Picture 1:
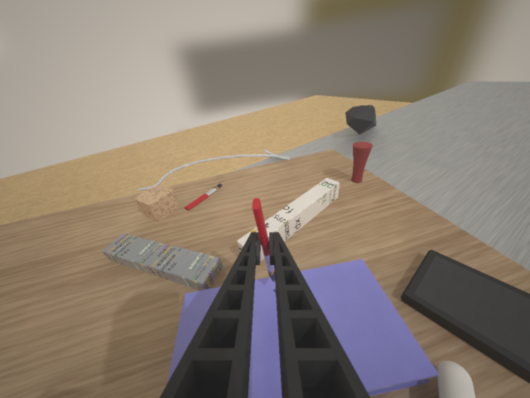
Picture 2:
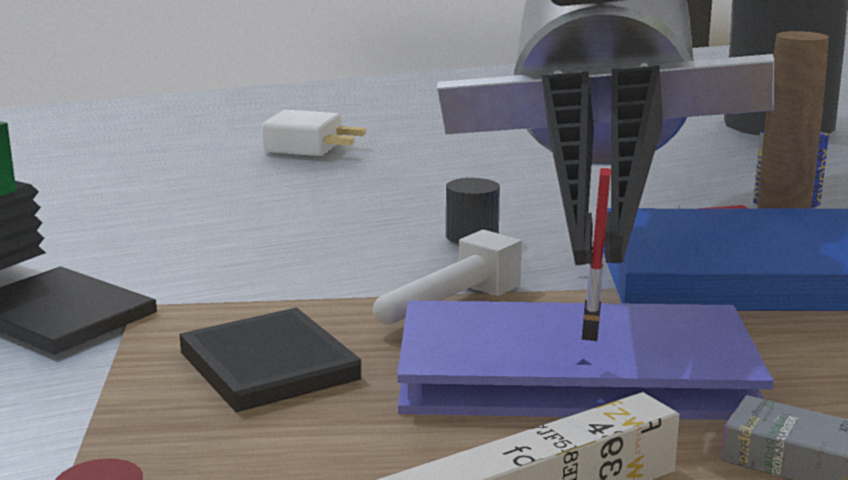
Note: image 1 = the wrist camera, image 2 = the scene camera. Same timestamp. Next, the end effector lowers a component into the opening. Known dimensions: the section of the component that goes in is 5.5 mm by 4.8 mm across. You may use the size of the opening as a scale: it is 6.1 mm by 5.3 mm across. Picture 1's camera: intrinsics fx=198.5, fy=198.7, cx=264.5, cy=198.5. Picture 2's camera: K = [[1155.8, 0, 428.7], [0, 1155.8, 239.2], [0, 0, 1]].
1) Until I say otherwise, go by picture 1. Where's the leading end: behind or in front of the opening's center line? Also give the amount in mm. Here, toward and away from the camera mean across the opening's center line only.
3.1 mm behind
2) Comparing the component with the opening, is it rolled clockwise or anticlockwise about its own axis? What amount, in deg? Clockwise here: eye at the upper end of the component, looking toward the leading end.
Unclear from this view: somewhere between 28° clockwise and 1° anticlockwise. I'd look again from closer, or from another side.
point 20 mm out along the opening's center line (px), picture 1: [274, 273]
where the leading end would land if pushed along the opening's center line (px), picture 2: [588, 366]
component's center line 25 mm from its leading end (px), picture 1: [267, 252]
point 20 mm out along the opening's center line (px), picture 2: [586, 309]
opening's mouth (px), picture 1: [277, 291]
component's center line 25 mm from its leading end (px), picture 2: [596, 271]
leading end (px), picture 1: [273, 278]
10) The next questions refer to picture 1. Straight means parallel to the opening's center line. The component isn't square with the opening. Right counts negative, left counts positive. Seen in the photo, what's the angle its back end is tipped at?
2°
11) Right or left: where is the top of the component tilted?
left
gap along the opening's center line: 10.6 mm
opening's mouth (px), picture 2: [583, 362]
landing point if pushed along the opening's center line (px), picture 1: [274, 287]
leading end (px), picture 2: [589, 338]
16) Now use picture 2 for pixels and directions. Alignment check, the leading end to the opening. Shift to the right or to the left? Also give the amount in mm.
1.5 mm left
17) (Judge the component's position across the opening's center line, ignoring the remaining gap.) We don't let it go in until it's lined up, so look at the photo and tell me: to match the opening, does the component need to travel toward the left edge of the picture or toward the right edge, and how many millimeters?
Toward the left edge, 1.5 mm
